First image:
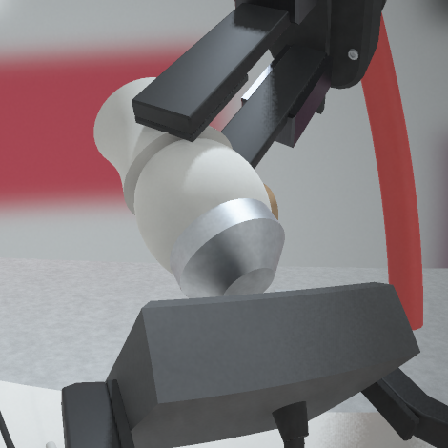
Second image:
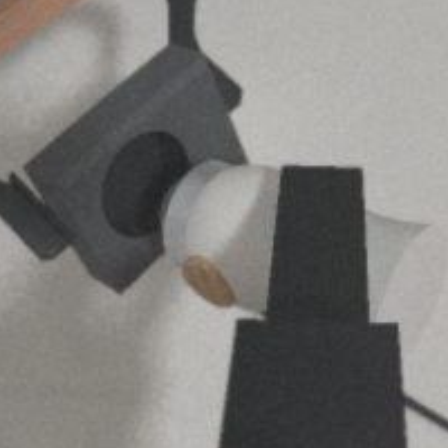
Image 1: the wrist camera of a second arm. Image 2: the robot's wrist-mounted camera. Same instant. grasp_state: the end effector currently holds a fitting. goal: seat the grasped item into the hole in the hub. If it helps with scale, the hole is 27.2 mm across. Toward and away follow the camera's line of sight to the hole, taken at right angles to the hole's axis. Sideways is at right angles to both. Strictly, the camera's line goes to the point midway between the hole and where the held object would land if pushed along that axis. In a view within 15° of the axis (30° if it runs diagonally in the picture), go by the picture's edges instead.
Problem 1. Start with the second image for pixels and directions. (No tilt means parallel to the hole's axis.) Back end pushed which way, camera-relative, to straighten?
Toward the camera.

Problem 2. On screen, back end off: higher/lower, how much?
Higher, 3.6°

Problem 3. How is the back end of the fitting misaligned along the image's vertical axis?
Tilted up

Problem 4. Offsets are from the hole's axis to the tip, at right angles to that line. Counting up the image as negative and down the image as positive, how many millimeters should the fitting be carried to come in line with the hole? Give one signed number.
-1.2 mm

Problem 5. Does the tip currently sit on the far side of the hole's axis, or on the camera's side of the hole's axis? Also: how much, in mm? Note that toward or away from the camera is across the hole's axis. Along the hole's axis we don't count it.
far side, 1.8 mm

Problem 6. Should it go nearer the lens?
Yes

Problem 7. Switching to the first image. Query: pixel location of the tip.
[248, 288]

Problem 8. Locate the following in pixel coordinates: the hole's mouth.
[267, 329]

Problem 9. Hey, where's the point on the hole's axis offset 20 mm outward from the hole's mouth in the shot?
[239, 245]

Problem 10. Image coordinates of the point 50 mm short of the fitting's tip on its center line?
[160, 148]

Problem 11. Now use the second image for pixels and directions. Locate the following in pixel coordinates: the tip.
[178, 205]

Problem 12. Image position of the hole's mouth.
[147, 185]

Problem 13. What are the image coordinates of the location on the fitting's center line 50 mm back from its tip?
[360, 278]

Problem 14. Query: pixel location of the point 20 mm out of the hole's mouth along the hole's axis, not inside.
[200, 211]

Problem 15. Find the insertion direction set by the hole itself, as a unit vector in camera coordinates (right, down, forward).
[-0.72, -0.35, 0.60]

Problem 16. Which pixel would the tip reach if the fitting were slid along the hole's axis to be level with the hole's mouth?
[150, 192]

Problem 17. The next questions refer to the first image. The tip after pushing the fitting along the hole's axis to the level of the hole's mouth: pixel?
[263, 334]
